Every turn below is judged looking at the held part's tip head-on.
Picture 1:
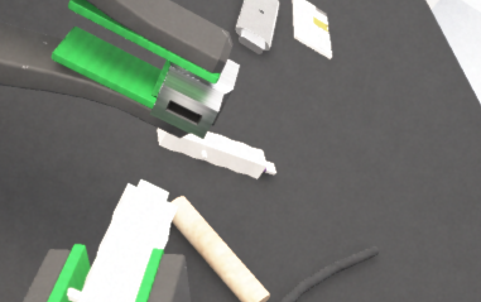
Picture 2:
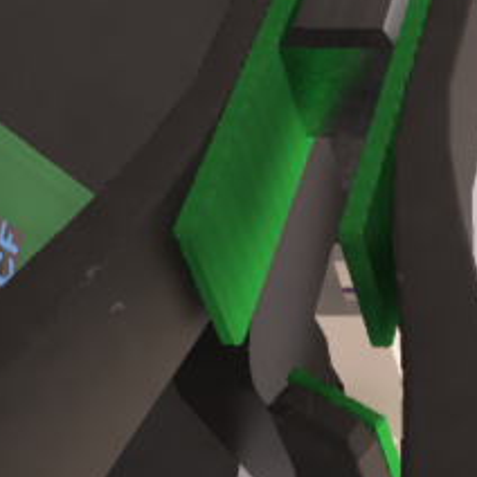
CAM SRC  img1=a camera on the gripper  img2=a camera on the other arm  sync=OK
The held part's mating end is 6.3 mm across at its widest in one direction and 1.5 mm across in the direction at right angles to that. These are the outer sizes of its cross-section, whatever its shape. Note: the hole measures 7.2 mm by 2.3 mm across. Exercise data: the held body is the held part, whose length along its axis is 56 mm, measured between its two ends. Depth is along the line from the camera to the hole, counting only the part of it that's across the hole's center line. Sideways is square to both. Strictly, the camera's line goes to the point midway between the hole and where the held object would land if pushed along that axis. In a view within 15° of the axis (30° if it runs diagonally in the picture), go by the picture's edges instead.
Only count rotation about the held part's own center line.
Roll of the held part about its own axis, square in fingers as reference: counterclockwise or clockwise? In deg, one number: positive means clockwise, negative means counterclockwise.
-29
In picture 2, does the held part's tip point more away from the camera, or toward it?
Toward
